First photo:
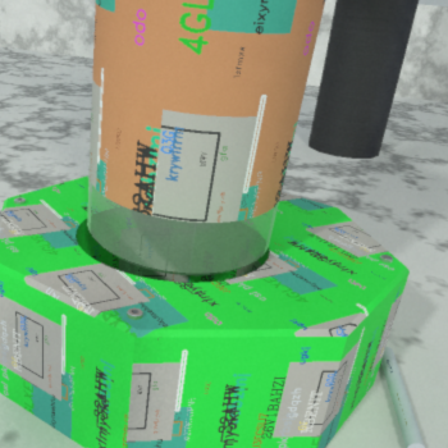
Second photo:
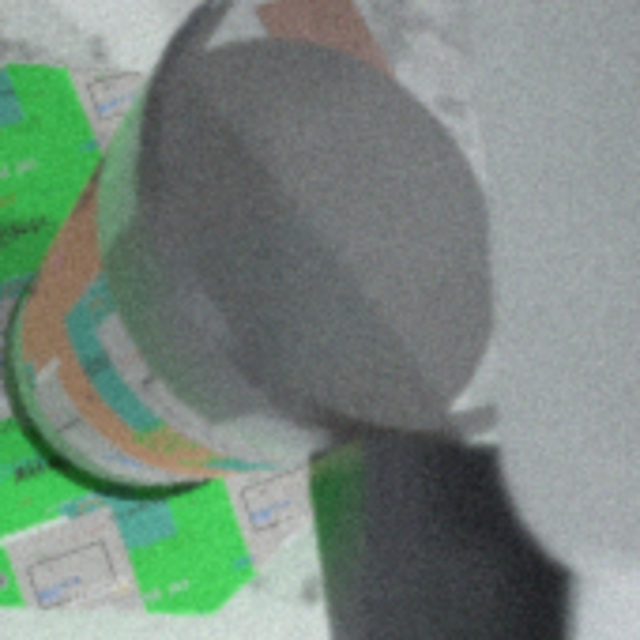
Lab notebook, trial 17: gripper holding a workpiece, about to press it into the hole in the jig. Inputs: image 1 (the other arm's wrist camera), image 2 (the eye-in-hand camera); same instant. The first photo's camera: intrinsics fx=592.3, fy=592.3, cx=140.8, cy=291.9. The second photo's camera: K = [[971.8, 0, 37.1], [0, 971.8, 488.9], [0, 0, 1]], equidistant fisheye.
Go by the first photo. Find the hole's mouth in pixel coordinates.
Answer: (172, 238)
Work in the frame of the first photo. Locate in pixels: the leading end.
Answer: (177, 230)
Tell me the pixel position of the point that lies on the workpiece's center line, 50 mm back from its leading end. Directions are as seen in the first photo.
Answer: (197, 79)
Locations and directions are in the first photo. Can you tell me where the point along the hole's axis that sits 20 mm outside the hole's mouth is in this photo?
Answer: (178, 181)
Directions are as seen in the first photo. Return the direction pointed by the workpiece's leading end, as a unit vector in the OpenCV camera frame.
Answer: [-0.08, 0.83, 0.55]
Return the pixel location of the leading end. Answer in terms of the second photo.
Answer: (142, 354)
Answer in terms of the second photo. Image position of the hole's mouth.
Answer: (140, 362)
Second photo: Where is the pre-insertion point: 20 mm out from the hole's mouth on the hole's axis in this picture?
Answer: (154, 347)
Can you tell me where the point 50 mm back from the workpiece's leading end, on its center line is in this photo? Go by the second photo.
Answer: (207, 310)
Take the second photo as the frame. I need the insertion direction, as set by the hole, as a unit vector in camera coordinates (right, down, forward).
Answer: [-0.05, 0.03, 1.00]
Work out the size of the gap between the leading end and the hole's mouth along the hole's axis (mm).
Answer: 2.8 mm
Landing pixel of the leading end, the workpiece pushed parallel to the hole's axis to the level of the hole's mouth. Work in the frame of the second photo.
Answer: (140, 356)
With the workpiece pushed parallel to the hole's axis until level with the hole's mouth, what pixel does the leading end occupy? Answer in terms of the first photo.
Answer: (177, 238)
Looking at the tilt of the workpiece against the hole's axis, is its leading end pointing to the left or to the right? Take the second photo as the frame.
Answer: Left
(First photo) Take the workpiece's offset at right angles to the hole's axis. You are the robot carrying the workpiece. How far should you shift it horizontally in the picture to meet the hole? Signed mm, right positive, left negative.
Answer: -1.5 mm
